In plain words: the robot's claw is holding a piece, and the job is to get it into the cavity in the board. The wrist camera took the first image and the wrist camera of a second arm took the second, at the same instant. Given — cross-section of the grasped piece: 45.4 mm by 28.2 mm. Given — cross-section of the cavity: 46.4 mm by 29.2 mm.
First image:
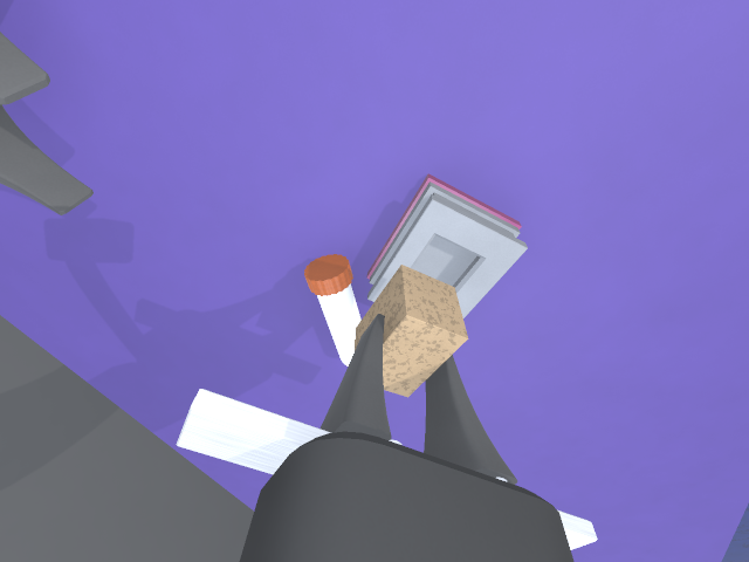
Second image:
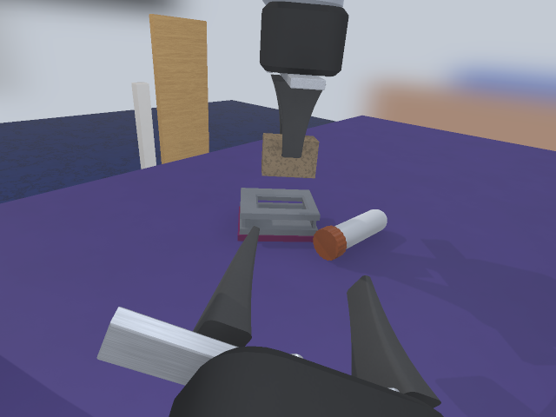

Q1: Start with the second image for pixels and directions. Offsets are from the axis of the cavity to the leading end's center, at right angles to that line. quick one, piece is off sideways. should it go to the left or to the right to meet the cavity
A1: to the left
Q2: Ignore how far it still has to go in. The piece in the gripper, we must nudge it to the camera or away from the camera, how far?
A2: Away from the camera, 21 mm.
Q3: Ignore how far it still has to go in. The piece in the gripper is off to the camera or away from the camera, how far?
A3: To the camera, 21 mm.
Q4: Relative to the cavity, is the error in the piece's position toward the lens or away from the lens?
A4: Toward the lens
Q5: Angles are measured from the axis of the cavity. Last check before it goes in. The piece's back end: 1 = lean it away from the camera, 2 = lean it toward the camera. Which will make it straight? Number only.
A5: 2
